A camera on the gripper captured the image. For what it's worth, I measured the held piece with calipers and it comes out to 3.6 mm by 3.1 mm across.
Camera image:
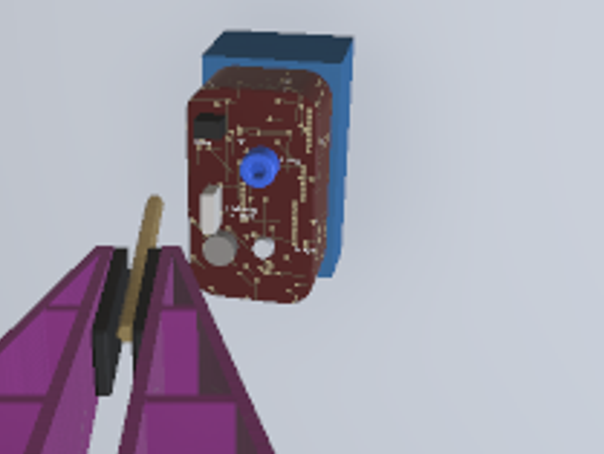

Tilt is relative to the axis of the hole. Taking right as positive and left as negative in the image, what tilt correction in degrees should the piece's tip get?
14°
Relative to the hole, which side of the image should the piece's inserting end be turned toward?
Right
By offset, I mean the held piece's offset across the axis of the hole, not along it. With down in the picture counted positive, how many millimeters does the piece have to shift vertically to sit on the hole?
2.7 mm
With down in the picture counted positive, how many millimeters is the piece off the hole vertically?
-2.7 mm
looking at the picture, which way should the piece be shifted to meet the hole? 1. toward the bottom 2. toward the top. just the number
1
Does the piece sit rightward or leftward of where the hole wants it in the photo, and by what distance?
Leftward, 14.1 mm
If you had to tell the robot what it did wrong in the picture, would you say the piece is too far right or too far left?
I'd say it's too far left.
